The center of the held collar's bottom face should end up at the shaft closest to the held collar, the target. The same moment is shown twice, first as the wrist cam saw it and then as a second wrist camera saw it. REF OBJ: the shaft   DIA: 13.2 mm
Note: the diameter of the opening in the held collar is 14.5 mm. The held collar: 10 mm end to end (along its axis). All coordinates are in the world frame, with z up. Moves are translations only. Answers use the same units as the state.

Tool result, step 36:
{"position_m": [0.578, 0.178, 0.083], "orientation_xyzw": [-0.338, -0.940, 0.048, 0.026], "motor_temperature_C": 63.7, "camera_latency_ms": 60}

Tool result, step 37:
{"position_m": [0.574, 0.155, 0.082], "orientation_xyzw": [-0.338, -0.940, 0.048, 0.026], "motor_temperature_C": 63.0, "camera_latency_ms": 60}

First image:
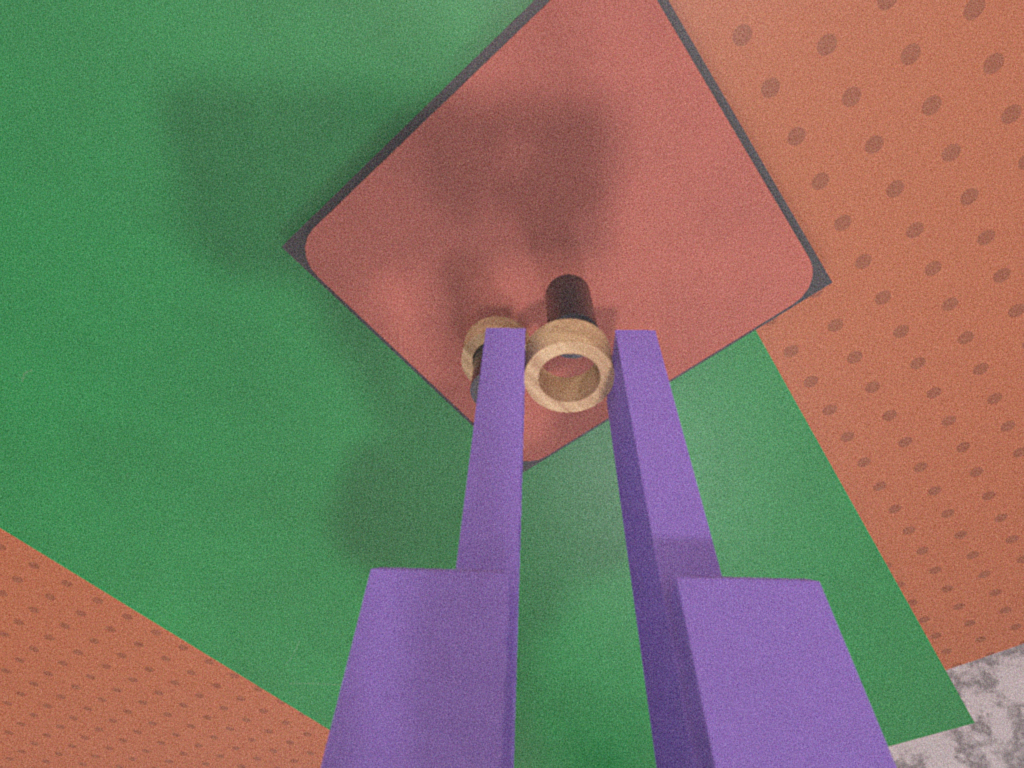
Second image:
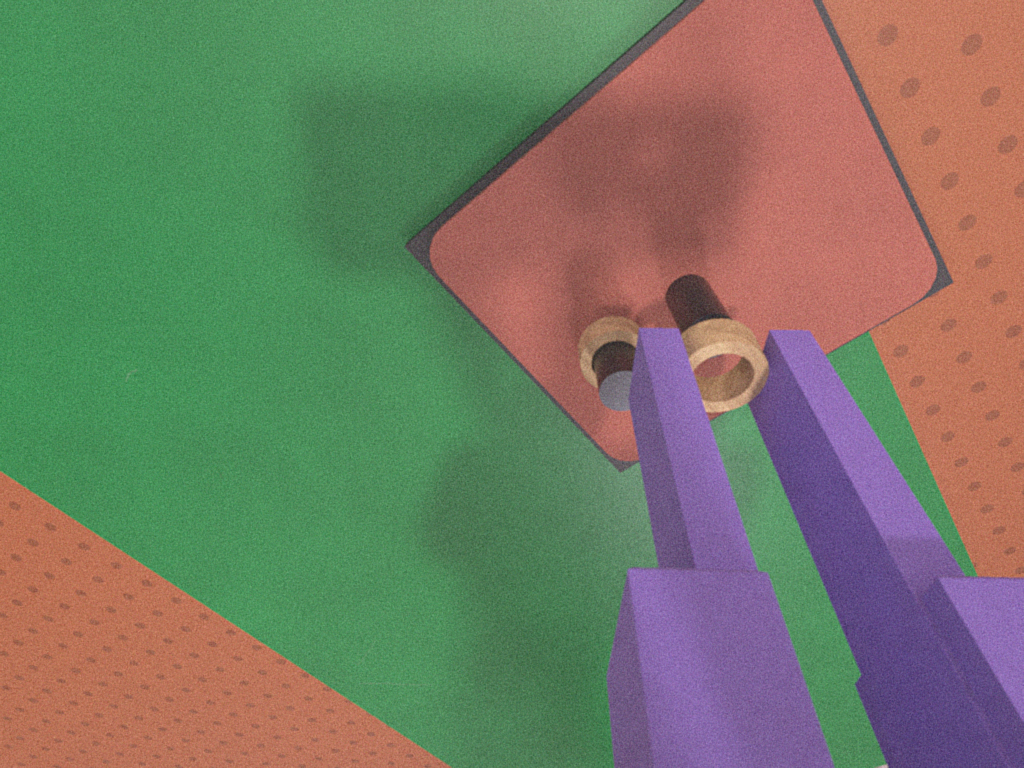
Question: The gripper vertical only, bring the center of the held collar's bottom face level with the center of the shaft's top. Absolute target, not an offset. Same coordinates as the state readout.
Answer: [0.574, 0.155, 0.073]
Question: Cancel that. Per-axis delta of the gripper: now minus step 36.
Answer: [-0.004, -0.023, -0.001]
